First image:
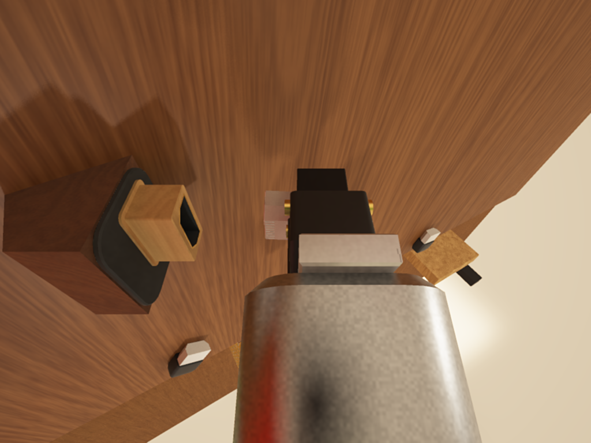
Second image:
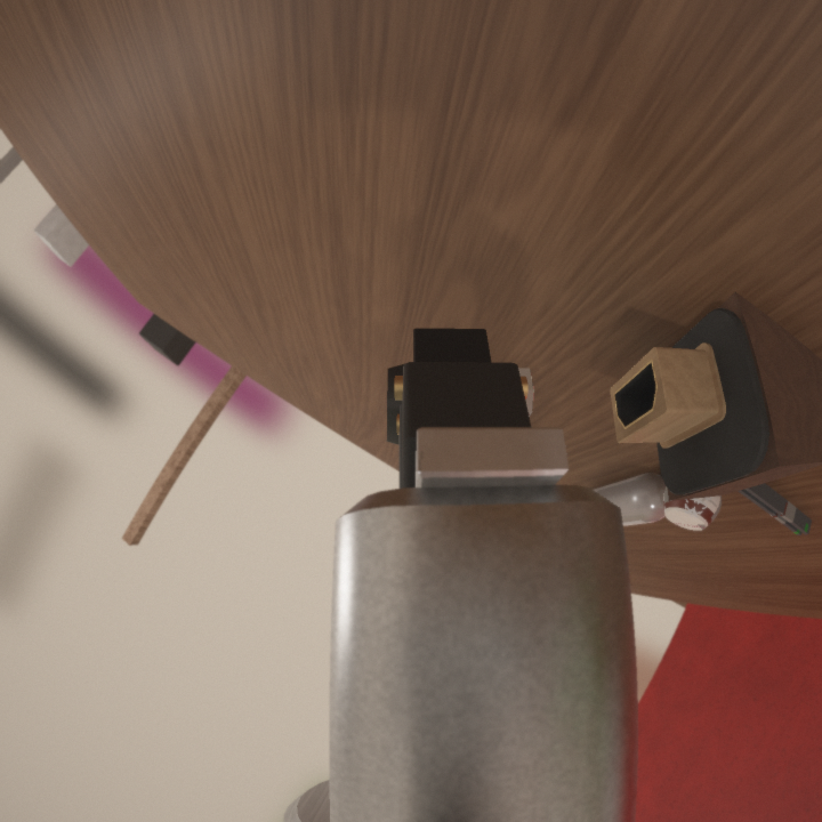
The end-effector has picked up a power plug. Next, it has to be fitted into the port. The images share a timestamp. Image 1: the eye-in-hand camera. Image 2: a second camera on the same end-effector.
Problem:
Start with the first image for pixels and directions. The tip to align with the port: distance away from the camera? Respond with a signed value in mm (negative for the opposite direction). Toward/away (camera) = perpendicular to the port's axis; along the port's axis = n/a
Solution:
5.3
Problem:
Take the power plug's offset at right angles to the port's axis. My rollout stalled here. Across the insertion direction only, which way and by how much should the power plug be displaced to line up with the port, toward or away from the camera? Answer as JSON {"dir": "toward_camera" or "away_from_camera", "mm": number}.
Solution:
{"dir": "away_from_camera", "mm": 5.3}
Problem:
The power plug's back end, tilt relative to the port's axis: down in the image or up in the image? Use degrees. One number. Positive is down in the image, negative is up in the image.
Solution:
2.1
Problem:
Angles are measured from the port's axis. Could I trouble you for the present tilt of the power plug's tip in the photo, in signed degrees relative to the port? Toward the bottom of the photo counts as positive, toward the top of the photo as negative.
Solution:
-2.1°
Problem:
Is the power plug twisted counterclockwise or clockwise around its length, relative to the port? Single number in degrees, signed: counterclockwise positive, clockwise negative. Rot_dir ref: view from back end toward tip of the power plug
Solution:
9.7
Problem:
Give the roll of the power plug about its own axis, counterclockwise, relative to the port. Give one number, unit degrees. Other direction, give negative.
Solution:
9.7
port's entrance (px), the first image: (189, 225)
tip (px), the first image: (265, 218)
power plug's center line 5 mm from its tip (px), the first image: (277, 218)
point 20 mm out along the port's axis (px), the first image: (236, 225)
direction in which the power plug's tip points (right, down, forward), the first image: [-1.00, -0.04, -0.04]
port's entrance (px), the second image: (635, 398)
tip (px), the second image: (521, 408)
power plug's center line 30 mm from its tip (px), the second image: (413, 407)
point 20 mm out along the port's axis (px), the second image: (571, 398)
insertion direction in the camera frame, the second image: [1.00, 0.00, 0.00]
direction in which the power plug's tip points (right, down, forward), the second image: [1.00, 0.01, 0.05]
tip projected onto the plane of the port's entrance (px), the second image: (626, 408)
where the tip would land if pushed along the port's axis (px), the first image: (184, 218)
